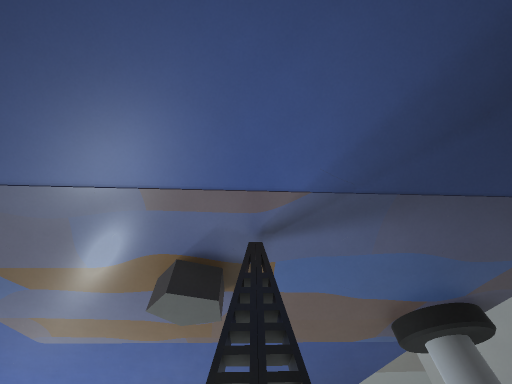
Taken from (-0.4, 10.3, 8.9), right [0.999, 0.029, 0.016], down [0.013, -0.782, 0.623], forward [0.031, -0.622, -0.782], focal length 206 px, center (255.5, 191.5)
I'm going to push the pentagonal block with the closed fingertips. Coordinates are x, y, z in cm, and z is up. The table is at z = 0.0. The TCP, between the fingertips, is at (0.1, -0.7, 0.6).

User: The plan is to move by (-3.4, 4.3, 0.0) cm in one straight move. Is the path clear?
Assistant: Yes
